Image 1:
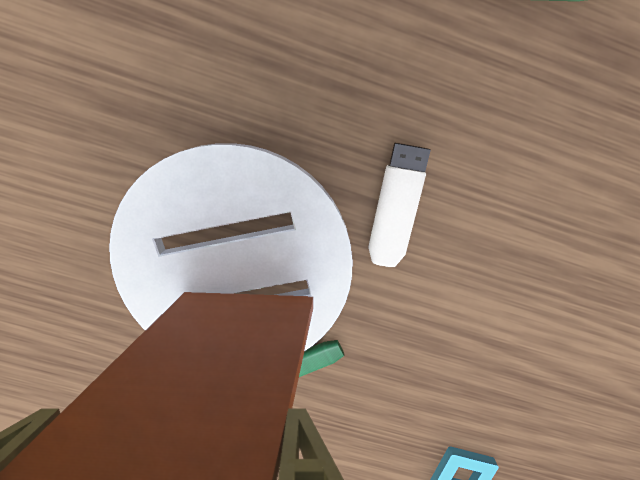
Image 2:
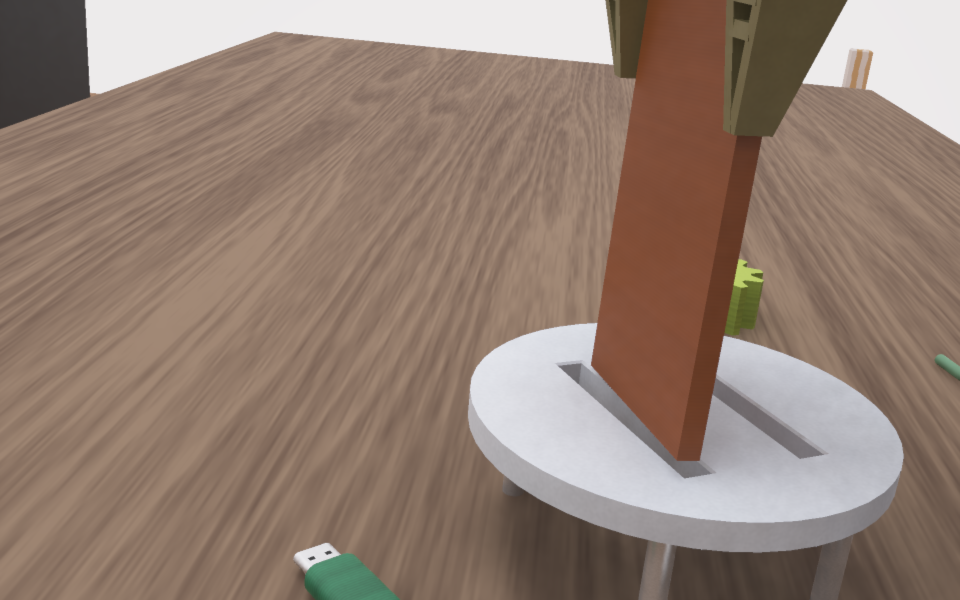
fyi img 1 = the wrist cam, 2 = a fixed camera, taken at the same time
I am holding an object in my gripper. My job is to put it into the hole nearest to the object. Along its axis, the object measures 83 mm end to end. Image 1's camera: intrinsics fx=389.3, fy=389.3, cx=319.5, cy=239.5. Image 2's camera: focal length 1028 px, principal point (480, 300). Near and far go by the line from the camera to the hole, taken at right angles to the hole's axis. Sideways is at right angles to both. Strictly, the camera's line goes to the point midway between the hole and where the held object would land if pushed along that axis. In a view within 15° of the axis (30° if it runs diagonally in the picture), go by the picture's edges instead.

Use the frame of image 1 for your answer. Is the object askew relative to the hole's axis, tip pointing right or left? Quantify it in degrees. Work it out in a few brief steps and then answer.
Tip at (248, 299)
50 mm back along its center line: (194, 389)
If it were straight, that would be at (212, 399)
The difference has a component of 19.8 px left
At about 4.29 px/mm, that's 19.8 / 4.29 = 4.6 mm
Its tail end leans asin(4.6 / 50) = 5° that way, so its tip points right
Final answer: 5° right

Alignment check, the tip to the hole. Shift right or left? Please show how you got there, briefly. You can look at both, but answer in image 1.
Tip at (248, 299), hole at (243, 299)
Gap along the axis ≈ 2.1 mm
Pushed straight in, it lands at (249, 296)
Its miss has a component of 5.0 px right
Scale that way ≈ 2.78 px/mm
Offset = 5.0 / 2.78 = 1.8 mm
Final answer: Left

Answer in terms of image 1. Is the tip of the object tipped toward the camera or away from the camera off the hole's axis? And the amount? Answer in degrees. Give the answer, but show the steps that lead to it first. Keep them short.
If it were straight, the object would be seen about 29° from end-on
It's seen about 29° from end-on
Its tail end leans 29 - 29 = 0°
Final answer: 0°

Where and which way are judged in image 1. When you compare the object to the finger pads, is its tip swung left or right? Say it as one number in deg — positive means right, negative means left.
4

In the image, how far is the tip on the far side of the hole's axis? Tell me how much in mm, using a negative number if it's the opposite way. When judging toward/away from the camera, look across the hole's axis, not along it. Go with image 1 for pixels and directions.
-2.0

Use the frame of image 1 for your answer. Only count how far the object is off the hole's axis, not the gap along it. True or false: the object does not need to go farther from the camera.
False

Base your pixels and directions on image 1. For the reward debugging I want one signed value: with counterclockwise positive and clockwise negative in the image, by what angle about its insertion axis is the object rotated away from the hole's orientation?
-12°

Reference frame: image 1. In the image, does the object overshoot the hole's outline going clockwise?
Yes.
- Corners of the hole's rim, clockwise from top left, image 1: (177, 304), (306, 280), (309, 295), (182, 318)
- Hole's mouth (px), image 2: (627, 412)
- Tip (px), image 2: (639, 408)
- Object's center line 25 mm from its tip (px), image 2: (660, 285)
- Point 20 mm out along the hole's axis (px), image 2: (641, 318)
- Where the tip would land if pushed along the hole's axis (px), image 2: (637, 418)

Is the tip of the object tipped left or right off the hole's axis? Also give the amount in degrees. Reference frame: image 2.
1° left

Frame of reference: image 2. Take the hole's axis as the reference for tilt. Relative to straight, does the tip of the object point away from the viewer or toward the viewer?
toward
